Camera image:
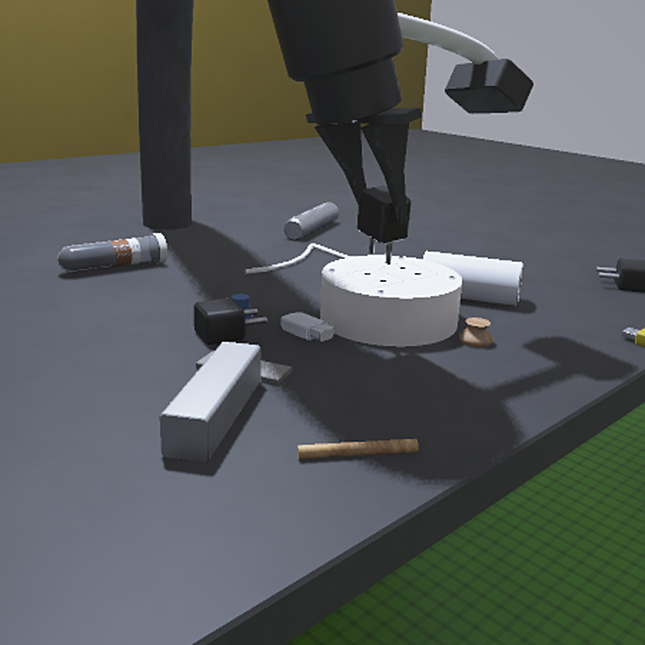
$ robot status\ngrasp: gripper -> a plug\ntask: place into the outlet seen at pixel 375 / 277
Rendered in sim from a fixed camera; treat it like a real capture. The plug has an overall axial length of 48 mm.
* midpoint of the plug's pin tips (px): (379, 258)
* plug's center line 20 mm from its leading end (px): (382, 232)
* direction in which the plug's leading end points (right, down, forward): [-0.06, 0.86, 0.51]
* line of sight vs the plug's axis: 64°
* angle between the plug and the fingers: 18°
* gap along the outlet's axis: 0.028 m
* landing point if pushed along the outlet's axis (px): (377, 295)
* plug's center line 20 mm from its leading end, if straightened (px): (381, 230)
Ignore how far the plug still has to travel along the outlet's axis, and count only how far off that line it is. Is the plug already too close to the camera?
Yes
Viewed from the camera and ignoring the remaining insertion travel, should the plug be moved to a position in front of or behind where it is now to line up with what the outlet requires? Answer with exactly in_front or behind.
behind
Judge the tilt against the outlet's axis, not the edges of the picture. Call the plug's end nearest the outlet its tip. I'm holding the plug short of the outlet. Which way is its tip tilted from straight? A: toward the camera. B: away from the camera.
B
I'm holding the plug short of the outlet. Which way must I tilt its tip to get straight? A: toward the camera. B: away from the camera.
A
